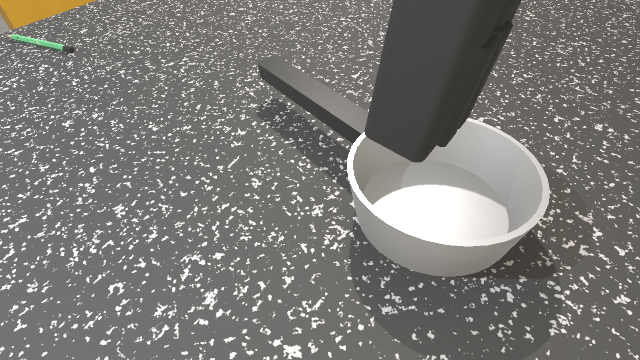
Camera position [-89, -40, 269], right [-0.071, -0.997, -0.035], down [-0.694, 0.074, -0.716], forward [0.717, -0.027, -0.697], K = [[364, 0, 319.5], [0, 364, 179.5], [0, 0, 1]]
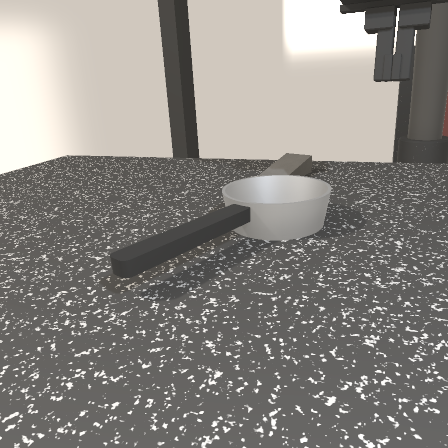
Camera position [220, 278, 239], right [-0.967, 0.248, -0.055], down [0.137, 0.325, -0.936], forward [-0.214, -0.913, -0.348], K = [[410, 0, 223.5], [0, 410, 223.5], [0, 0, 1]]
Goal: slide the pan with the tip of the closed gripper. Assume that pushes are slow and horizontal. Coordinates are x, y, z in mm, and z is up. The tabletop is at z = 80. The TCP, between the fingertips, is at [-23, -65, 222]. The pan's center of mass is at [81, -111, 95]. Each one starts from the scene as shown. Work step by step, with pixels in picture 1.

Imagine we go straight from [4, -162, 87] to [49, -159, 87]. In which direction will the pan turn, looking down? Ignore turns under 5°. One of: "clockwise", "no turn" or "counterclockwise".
Center of mass: [417, 182]
Path: [546, 284] to [504, 220]
Looking along the push, its line passes 45 mm right of the center of mass.
Pushing on the right turns it counterclockwise.
Answer: counterclockwise

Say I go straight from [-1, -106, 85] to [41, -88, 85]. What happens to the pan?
Center of mass: [417, 182]
Path: [446, 305] to [393, 242]
Looking along the push, its line passes 38 mm left of the center of mass.
Pushing on the left turns it clockwise.
Answer: It slides, and turns clockwise by about 15° (seen from above).
